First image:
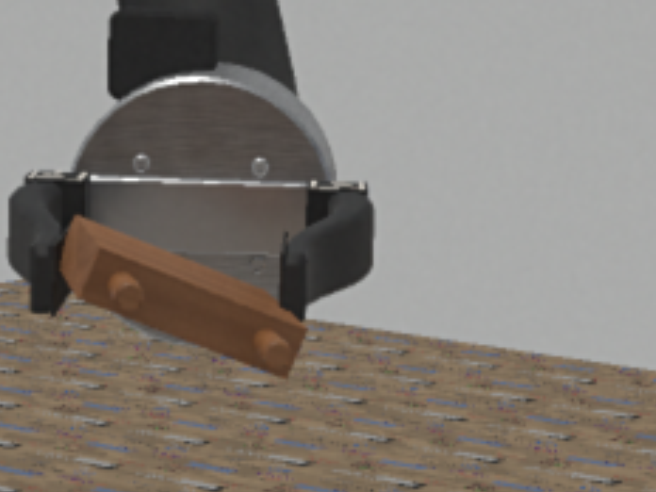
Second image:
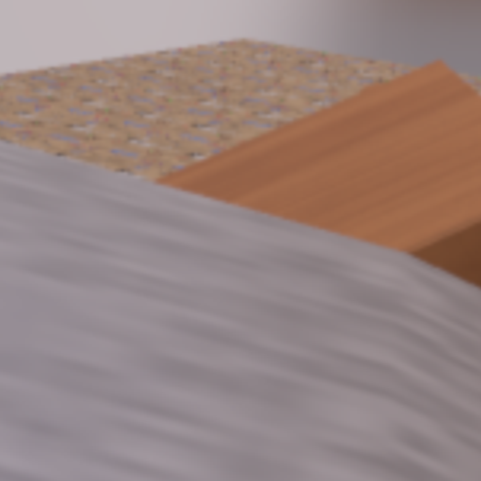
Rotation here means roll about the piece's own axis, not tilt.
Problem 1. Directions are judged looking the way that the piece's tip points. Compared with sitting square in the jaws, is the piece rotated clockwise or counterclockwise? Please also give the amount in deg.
Counterclockwise, 21.3°
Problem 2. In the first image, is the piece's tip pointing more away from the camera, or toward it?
Toward
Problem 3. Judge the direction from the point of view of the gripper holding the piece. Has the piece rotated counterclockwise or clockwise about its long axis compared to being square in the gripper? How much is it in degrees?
Counterclockwise, 21.3°
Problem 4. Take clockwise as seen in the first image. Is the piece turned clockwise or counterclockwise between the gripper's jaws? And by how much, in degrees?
Clockwise, 21.3°
